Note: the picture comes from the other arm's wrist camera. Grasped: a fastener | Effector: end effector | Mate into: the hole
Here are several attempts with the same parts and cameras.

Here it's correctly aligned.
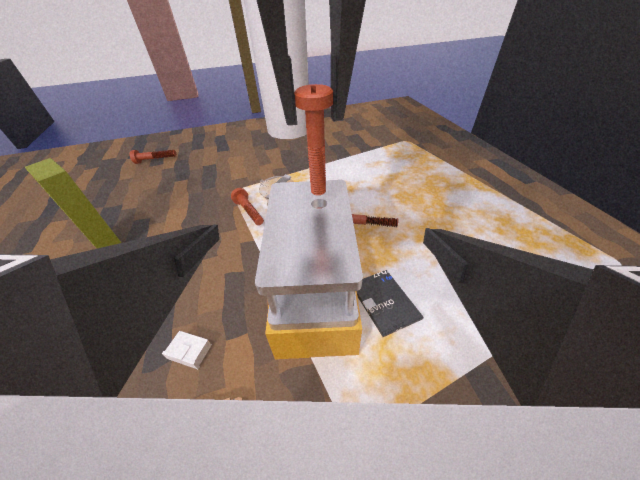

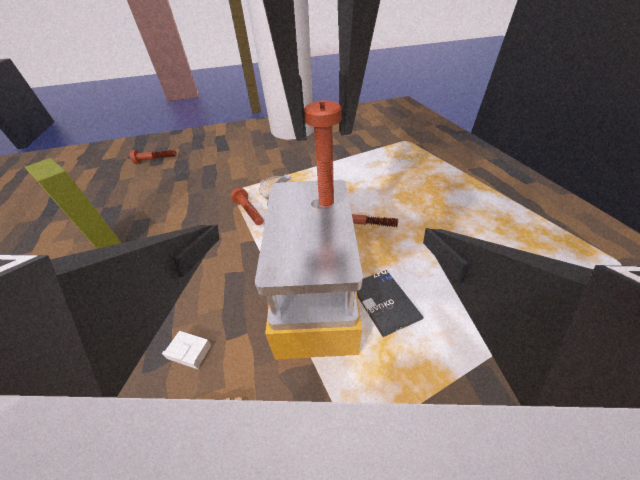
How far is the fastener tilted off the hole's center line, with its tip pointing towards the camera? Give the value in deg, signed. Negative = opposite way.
0
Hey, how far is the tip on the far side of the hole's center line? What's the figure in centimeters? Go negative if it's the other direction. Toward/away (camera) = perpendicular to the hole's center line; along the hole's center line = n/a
-0.27
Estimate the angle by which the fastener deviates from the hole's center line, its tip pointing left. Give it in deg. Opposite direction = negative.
-1
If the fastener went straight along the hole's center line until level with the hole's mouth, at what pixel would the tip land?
(326, 205)

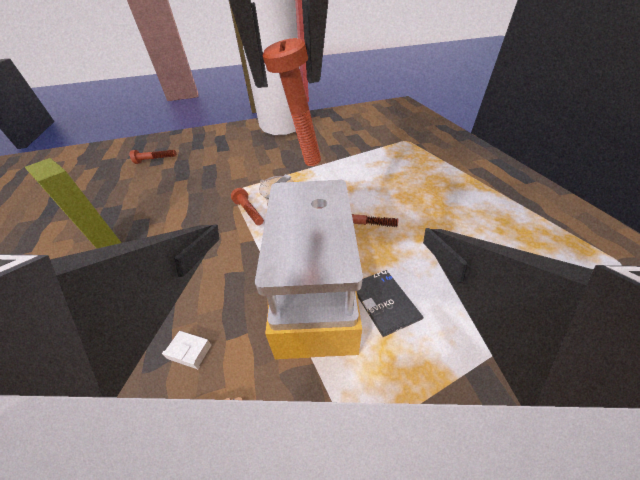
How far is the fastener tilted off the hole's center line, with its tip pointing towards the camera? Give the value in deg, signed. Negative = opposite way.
-7
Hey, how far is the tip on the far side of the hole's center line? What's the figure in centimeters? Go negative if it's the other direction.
0.23
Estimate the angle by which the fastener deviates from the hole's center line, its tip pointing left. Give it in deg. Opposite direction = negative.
-10
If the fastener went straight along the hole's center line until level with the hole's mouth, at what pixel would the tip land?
(315, 201)

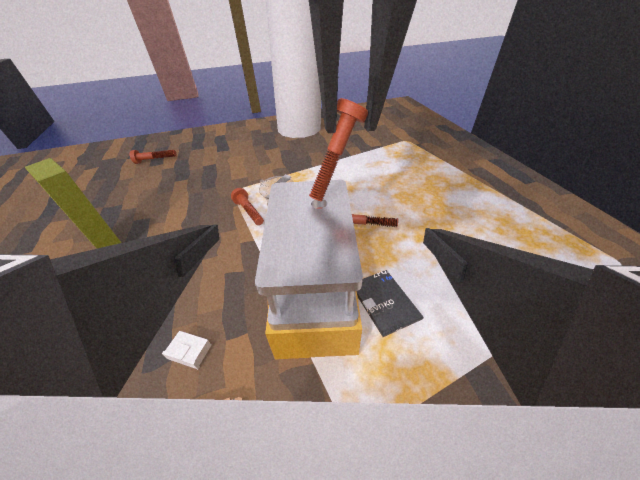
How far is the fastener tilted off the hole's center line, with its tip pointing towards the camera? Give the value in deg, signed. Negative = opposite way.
23
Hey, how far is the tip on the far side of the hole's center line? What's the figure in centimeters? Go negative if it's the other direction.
-0.03
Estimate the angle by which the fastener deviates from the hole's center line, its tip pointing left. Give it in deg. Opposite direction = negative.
25
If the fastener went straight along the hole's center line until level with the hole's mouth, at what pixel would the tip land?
(315, 204)

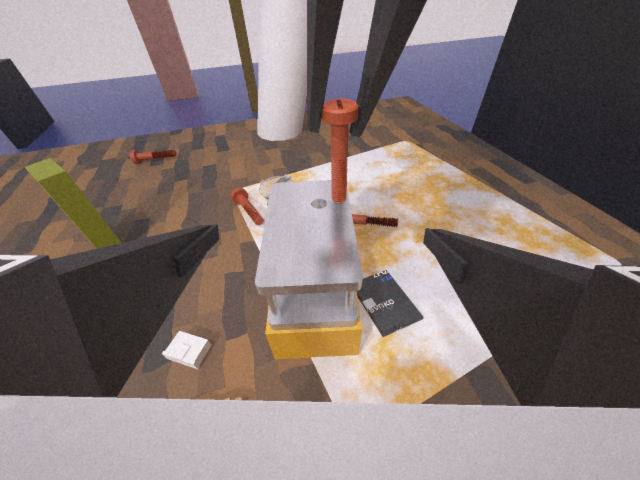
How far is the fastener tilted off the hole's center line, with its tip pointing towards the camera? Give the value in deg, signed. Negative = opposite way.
0
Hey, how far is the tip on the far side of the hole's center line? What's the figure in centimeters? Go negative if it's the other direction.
0.25
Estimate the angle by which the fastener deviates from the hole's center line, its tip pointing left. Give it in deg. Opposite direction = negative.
0
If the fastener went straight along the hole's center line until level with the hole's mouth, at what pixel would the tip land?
(339, 200)

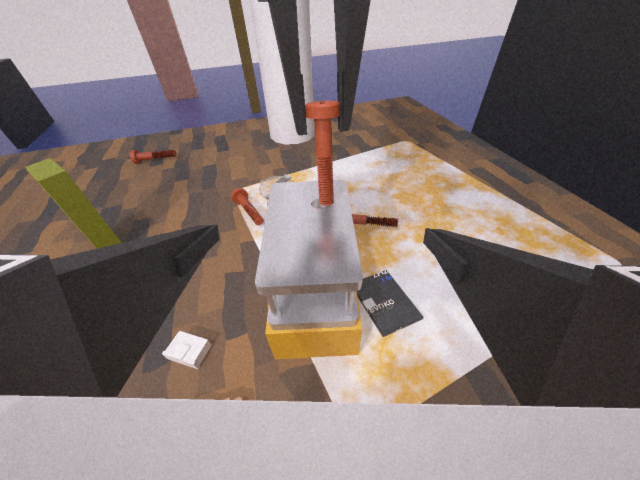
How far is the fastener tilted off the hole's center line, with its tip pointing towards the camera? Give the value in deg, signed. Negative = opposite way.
12
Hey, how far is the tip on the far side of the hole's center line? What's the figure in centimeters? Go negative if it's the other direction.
-0.08
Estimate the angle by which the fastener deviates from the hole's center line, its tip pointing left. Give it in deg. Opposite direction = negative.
-1
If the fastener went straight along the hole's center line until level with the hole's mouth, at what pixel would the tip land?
(326, 204)

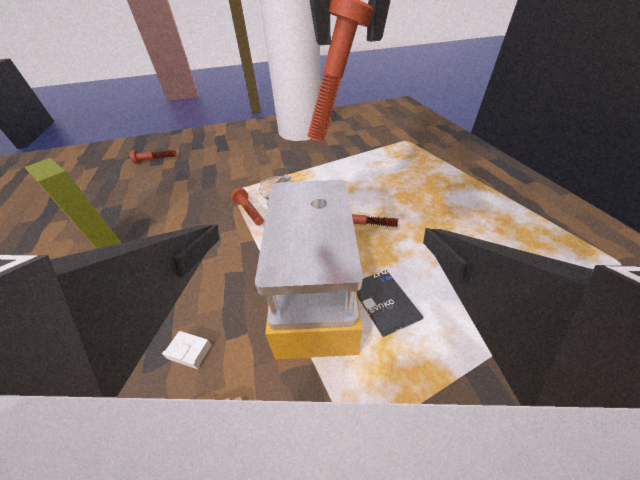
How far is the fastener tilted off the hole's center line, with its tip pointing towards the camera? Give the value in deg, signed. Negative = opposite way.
7
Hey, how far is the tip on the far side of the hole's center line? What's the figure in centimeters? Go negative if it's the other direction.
-0.03
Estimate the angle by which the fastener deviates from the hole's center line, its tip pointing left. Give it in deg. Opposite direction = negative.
19
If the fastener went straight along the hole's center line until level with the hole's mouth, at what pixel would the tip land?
(319, 203)

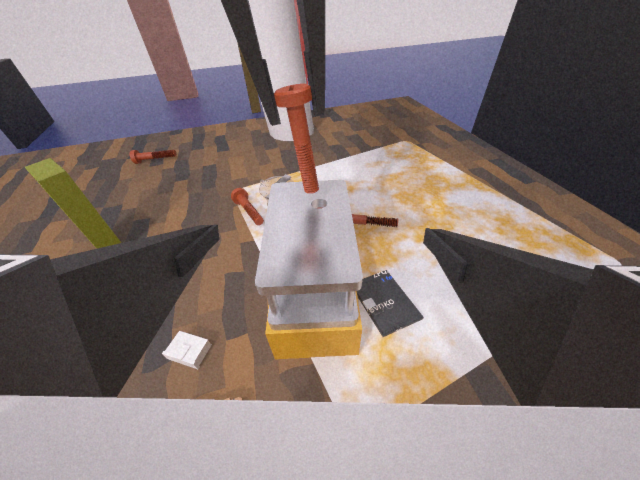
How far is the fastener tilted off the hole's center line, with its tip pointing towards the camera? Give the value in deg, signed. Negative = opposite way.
5
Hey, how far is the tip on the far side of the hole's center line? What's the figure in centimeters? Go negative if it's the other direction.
0.25
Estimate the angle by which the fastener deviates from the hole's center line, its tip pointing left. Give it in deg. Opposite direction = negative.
-6
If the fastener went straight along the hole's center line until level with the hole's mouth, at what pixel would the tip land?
(312, 201)
